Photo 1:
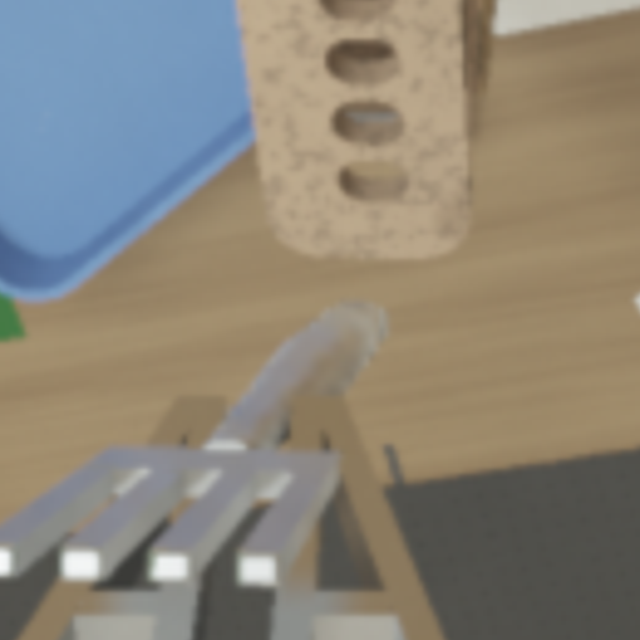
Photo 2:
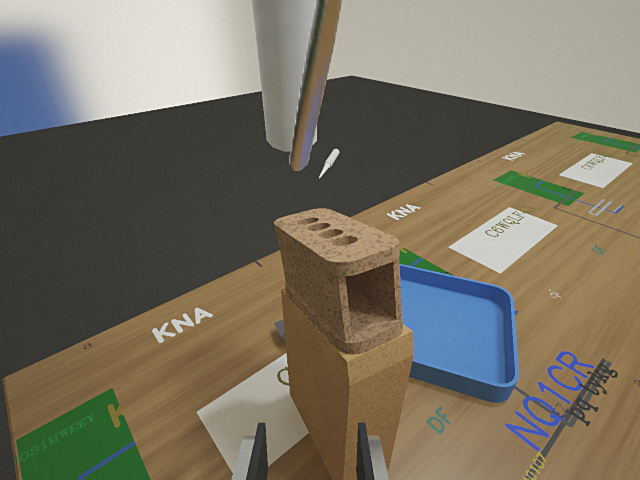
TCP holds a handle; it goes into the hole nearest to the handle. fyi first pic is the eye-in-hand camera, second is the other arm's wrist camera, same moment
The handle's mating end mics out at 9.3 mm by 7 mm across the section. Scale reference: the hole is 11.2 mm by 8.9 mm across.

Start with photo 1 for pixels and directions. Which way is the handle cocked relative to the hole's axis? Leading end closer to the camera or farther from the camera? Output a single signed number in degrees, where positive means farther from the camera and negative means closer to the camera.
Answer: 42
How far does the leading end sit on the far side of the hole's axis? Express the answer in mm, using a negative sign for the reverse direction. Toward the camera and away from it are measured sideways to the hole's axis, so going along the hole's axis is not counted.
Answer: 3.6
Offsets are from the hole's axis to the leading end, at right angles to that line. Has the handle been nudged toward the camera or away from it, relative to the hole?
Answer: Away from it
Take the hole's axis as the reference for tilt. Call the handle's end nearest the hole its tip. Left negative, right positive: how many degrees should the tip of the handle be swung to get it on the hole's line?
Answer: -4°
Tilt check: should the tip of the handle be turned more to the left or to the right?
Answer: left
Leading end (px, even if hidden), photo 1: x=358, y=323
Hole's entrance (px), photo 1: x=373, y=181
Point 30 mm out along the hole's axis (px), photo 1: x=353, y=325
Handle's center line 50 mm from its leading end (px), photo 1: x=321, y=361
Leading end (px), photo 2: x=297, y=167
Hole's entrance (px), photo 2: x=308, y=221
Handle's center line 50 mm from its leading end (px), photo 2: x=315, y=74
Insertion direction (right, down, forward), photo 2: [0.12, 0.93, 0.36]
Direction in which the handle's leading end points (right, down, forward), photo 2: [-0.18, 0.50, 0.85]
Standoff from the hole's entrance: 26.2 mm
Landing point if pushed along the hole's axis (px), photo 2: x=304, y=219
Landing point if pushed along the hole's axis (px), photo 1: x=374, y=198
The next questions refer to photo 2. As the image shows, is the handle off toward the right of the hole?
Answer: No
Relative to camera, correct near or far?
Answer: Near
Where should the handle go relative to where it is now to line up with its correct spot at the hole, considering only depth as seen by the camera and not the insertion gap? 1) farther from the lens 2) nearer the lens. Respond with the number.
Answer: 2
